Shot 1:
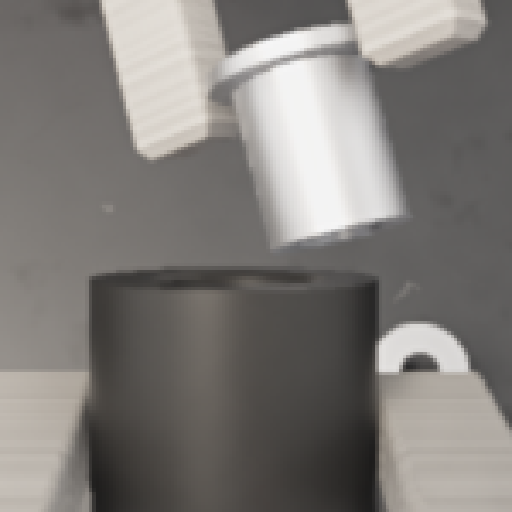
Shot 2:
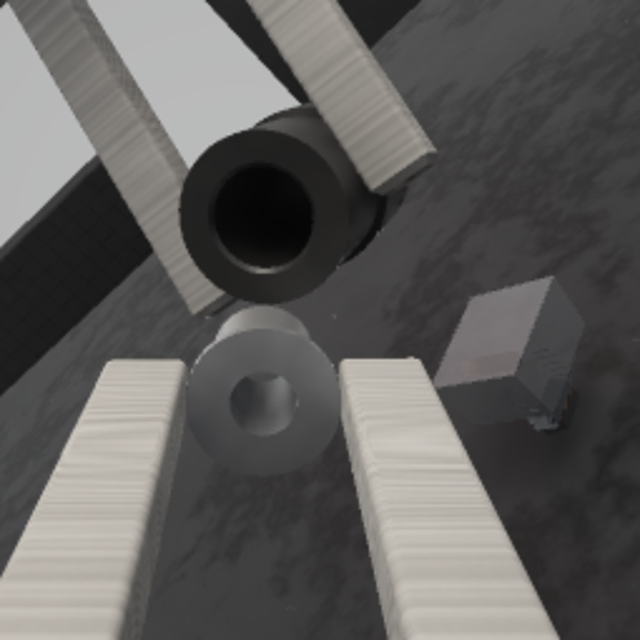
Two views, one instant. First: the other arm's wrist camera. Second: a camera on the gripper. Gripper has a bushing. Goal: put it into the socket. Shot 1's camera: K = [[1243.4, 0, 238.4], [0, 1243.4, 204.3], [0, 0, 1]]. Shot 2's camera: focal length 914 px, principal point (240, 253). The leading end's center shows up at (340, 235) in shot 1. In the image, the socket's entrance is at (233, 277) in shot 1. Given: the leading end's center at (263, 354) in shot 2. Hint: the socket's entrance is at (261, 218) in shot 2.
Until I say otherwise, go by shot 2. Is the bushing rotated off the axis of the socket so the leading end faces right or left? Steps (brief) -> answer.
Leading end at (263, 354)
20 mm back along its center line: (263, 397)
If it were straight, that would be at (225, 396)
The difference has a component of 36.7 px right
At about 6.3 px/mm, that's 36.7 / 6.3 = 5.8 mm
Its back end leans asin(5.8 / 20) = 17° that way, so its leading end points left
Answer: Left
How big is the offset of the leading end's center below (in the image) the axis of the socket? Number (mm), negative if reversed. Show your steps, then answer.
Leading end at (263, 354), socket at (261, 218)
Gap along the axis ≈ 3.6 mm
Pushed straight in, it lands at (269, 347)
Its miss has a component of 128.0 px down in the image
Scale that way ≈ 5.55 px/mm
Offset = 128.0 / 5.55 = 23.1 mm
Answer: 23.1
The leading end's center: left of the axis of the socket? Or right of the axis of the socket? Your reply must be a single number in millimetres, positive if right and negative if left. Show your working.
Leading end at (263, 354), socket at (261, 218)
Gap along the axis ≈ 3.6 mm
Pushed straight in, it lands at (269, 347)
Its miss has a component of 8.7 px right
Scale that way ≈ 5.53 px/mm
Offset = 8.7 / 5.53 = 1.6 mm
Answer: 1.6
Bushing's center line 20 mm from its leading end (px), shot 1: (300, 79)
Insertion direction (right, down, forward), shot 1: [0.00, 1.00, 0.02]
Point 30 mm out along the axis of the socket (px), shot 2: (198, 258)
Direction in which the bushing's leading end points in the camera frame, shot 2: [0.02, -0.22, 0.97]
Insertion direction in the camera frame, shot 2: [0.31, -0.22, 0.92]
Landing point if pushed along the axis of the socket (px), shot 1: (340, 264)
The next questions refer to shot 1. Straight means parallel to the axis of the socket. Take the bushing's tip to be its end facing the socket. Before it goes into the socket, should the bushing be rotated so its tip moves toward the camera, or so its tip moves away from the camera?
It should be rotated so its tip moves away from the camera.
